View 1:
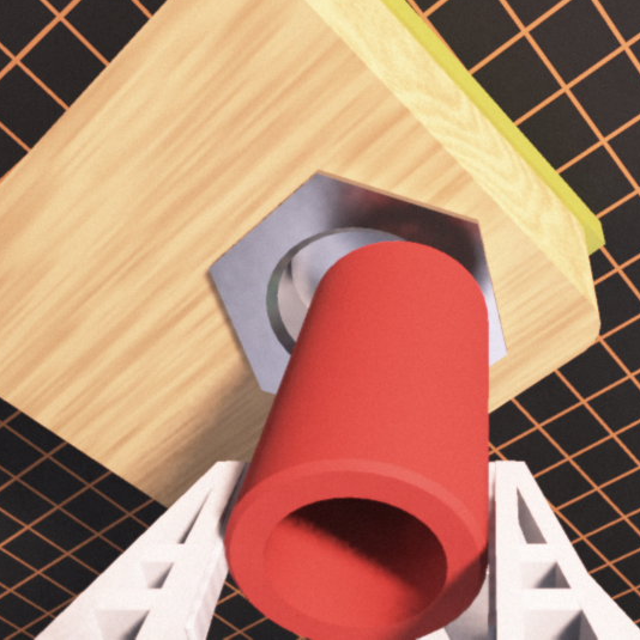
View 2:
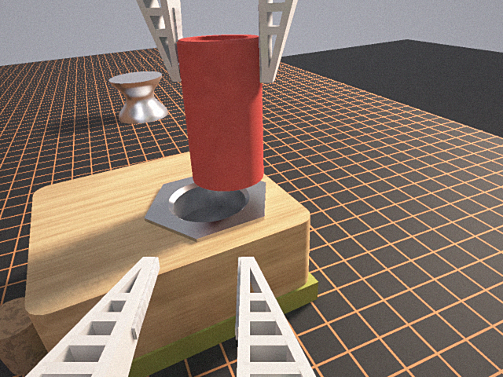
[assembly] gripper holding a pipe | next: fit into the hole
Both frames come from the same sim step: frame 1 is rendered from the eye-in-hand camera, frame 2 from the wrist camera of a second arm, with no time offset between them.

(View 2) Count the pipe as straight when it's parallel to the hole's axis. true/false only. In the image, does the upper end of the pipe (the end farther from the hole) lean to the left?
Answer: false

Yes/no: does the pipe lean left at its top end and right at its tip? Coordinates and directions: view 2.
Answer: no

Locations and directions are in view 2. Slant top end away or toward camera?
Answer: toward

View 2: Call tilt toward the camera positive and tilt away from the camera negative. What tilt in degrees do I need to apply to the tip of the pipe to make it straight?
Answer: -3°

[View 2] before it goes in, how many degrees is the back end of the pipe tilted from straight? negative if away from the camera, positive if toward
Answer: -3°

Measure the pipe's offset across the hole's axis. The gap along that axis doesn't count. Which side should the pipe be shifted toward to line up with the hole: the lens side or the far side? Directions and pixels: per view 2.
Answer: the lens side

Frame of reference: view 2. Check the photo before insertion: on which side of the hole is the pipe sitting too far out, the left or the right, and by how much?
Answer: The right, 10.8 mm
